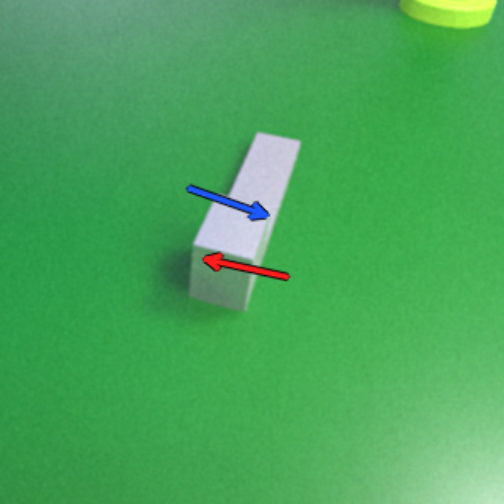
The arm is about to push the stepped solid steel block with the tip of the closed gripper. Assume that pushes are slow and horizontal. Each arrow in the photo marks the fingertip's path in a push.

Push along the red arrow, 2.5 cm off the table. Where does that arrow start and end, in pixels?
From (286, 276) to (206, 259)

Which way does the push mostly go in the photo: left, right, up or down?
left

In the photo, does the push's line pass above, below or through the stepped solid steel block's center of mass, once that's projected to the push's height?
Below it

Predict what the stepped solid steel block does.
It slides, and turns clockwise by about 20° (seen from above).
